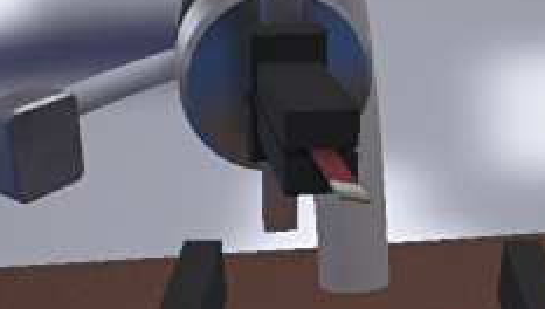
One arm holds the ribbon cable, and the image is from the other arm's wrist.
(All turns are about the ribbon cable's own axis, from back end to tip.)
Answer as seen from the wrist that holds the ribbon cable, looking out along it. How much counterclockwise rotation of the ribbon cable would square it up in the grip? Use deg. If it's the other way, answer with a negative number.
-14.4

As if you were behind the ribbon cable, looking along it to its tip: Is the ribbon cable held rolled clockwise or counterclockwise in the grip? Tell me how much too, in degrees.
14.4° counterclockwise

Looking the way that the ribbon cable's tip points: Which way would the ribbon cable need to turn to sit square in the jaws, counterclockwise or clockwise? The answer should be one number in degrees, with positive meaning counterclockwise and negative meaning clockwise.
-14.4
